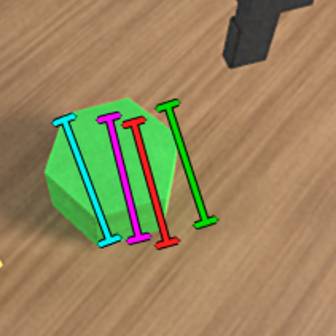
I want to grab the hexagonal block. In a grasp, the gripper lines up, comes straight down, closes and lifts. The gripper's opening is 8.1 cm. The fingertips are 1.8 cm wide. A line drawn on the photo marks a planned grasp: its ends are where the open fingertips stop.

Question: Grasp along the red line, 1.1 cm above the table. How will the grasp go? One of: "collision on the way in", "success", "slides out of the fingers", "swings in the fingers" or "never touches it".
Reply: success
